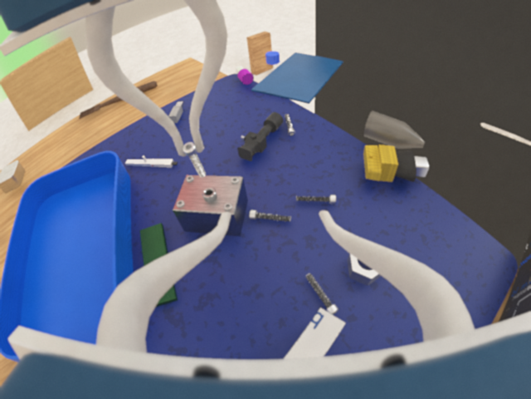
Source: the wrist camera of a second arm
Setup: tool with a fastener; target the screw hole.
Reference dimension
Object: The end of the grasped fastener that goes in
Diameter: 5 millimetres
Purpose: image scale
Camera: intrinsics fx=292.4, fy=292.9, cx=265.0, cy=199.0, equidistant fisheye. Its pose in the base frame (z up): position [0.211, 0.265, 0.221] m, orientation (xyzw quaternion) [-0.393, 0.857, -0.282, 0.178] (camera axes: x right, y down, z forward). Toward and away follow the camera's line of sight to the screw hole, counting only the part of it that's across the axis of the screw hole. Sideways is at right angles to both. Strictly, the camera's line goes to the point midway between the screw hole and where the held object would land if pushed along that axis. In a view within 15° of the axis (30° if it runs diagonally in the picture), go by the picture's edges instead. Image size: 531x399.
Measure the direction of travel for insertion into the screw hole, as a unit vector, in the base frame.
[0.00, 0.00, -1.00]

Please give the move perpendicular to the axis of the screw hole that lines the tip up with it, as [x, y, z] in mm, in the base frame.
[0.3, -0.2, 0.0]

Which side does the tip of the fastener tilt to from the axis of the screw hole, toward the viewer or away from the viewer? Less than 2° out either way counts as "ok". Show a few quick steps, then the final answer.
Tip at (202, 174)
30 mm back along its center line: (190, 150)
If it were straight, that would be at (191, 142)
The difference has a component of 6.3 px toward the viewer
At about 0.96 px/mm, that's 6.3 / 0.96 = 6.6 mm
Its upper end leans asin(6.6 / 30) = 13° that way, so its tip points away from the viewer
So: away

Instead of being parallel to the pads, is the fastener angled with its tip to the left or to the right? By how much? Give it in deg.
right, 4°

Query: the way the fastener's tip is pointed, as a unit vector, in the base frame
[0.19, -0.14, -0.97]
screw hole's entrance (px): (208, 191)
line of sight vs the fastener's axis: 34°
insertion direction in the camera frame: [0.08, 0.62, 0.78]
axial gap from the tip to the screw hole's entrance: 19.7 mm
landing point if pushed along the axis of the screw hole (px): (208, 192)
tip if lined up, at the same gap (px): (202, 174)
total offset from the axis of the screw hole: 0.4 mm
